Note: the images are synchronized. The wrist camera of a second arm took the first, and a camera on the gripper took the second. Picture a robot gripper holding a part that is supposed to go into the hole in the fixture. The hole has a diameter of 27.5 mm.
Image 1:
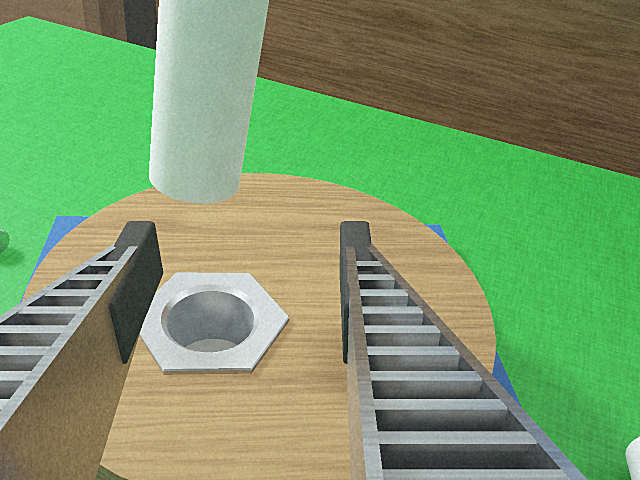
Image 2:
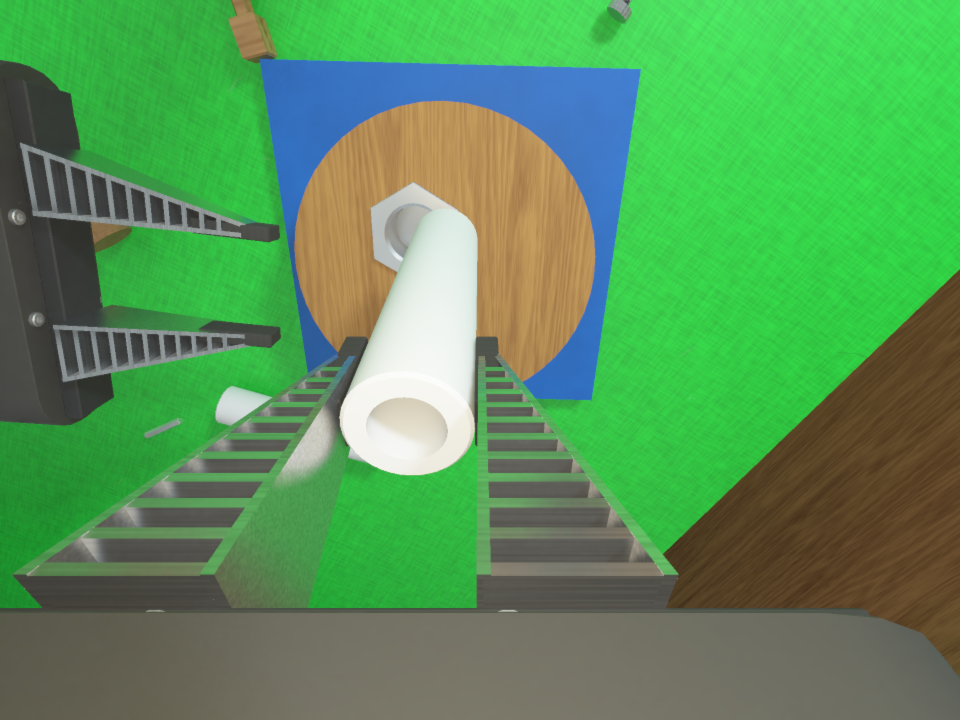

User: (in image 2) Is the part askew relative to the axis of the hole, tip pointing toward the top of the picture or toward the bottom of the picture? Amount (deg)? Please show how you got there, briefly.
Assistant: Tip at (445, 240)
50 mm back along its center line: (436, 288)
If it were straight, that would be at (432, 270)
The difference has a component of 18.3 px toward the bottom of the picture
At about 3.05 px/mm, that's 18.3 / 3.05 = 6.0 mm
Its tail end leans asin(6.0 / 50) = 7° that way, so its tip points toward the top of the picture
Final answer: 7 degrees up
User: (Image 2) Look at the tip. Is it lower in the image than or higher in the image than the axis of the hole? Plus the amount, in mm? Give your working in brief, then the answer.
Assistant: Tip at (445, 240), hole at (414, 235)
Gap along the axis ≈ 38.9 mm
Pushed straight in, it lands at (452, 226)
Its miss has a component of 9.4 px toward the top of the picture
Scale that way ≈ 2.06 px/mm
Offset = 9.4 / 2.06 = 4.6 mm
Final answer: 4.6 mm higher
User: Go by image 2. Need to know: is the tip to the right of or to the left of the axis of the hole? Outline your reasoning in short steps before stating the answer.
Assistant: Tip at (445, 240), hole at (414, 235)
Gap along the axis ≈ 38.9 mm
Pushed straight in, it lands at (452, 226)
Its miss has a component of 37.9 px right
Scale that way ≈ 2.01 px/mm
Offset = 37.9 / 2.01 = 18.9 mm
Final answer: Right
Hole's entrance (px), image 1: (210, 316)
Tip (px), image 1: (194, 178)
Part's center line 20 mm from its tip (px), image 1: (201, 117)
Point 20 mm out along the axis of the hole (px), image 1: (210, 267)
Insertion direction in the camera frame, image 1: [-0.10, 0.78, 0.61]
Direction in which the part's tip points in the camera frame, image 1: [-0.22, 0.79, 0.57]
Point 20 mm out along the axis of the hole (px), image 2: (408, 243)
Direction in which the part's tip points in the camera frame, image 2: [0.00, -0.53, 0.85]
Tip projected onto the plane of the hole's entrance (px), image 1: (198, 277)
